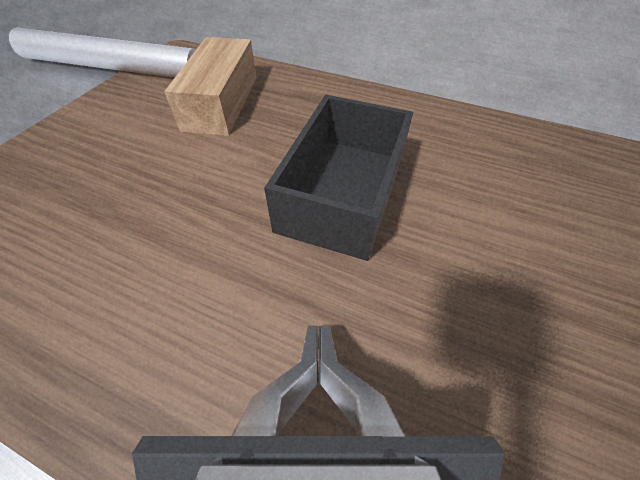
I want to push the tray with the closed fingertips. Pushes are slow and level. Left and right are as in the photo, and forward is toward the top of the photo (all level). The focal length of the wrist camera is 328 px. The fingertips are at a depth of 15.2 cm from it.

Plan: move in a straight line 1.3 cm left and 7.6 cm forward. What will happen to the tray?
It slides, and turns clockwise by about 10° (seen from above).
